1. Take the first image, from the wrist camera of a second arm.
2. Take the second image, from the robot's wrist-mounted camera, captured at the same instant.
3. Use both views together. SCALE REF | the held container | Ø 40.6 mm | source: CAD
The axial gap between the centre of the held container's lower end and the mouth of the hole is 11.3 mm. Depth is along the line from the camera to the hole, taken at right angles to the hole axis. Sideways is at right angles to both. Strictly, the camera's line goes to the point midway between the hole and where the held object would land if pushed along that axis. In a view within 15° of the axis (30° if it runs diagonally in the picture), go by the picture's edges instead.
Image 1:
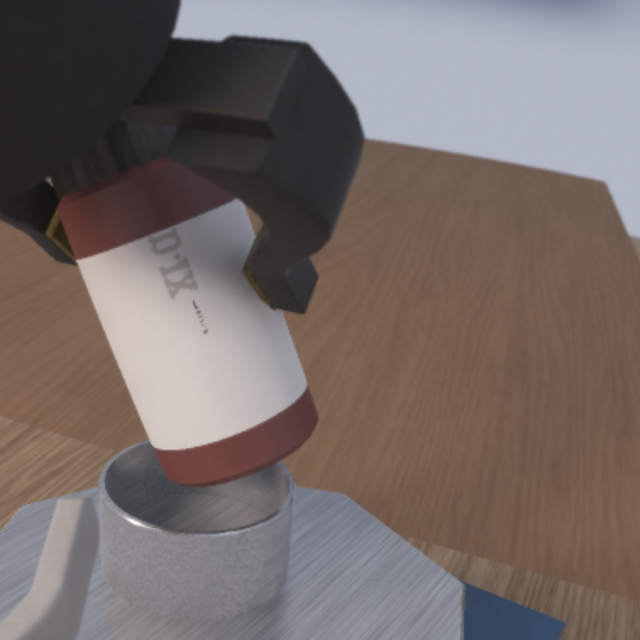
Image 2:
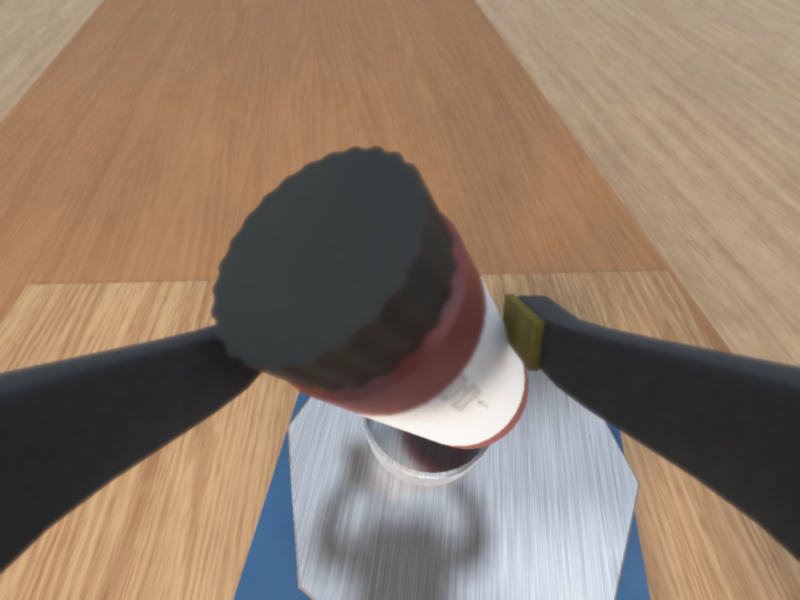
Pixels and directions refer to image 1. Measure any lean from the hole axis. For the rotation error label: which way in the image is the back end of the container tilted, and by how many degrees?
Left, 24°
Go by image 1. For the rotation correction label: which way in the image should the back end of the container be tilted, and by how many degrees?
Right, 24°
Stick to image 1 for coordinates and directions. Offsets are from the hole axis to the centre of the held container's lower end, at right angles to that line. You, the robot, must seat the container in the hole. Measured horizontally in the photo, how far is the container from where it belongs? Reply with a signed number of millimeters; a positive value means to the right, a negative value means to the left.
+11.4 mm
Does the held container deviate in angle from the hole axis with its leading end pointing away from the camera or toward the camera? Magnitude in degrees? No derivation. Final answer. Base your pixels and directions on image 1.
toward, 8°
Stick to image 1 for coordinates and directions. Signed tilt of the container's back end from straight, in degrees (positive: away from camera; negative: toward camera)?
+8°
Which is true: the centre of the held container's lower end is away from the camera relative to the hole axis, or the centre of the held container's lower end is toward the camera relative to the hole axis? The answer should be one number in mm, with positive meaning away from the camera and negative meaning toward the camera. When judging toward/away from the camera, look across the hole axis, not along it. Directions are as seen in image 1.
-3.9
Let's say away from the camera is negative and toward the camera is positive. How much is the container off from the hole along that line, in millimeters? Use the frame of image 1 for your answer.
+3.9 mm
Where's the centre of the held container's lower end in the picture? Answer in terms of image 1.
(243, 450)
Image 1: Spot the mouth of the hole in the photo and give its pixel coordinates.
(197, 479)
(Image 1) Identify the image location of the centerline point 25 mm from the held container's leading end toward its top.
(207, 357)
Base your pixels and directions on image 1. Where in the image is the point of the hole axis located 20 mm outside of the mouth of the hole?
(200, 409)
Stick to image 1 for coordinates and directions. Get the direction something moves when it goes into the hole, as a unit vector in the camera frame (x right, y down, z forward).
[-0.12, 0.87, 0.48]
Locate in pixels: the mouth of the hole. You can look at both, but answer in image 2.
(429, 400)
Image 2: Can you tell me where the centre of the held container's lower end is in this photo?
(466, 385)
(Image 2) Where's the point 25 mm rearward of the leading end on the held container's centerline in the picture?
(442, 363)
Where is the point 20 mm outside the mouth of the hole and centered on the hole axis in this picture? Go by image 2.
(433, 381)
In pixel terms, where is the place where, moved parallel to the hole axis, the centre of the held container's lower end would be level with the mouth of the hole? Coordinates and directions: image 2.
(461, 395)
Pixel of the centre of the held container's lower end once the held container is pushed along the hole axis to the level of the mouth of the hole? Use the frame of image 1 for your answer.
(241, 489)
